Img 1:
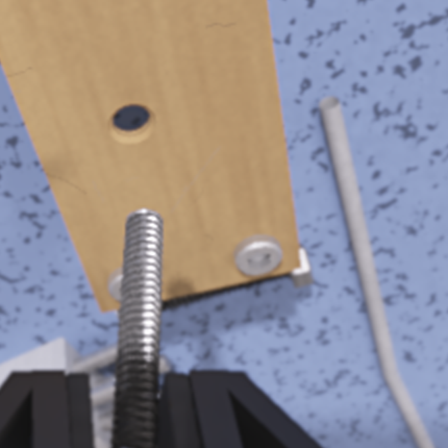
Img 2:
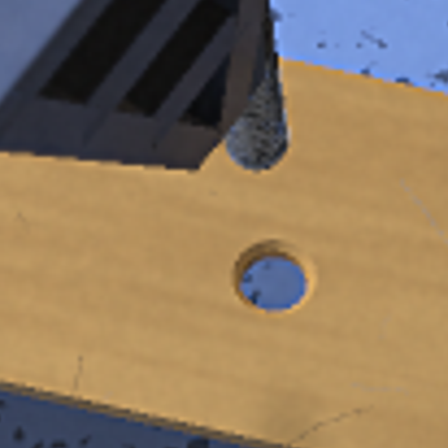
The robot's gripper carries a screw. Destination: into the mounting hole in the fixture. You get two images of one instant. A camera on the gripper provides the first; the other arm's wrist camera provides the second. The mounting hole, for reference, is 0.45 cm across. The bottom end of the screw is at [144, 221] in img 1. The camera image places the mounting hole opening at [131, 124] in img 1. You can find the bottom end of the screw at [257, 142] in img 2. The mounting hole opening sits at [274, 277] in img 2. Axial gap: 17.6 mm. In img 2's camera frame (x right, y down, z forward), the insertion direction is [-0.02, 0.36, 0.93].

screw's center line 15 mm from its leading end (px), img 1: [139, 334]
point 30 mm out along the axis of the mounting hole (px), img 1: [161, 319]
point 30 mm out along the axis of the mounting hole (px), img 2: [273, 32]
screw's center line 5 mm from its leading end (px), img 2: [251, 108]
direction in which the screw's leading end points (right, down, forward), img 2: [0.04, 0.24, 0.97]
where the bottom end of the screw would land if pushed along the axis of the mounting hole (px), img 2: [259, 275]
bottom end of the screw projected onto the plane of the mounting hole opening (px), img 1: [128, 117]
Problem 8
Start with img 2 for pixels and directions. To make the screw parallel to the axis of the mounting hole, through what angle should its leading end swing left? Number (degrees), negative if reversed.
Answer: +3.6
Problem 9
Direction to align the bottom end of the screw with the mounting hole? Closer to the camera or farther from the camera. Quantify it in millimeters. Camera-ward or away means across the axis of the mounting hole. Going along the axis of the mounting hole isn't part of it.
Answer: 0.1 mm closer
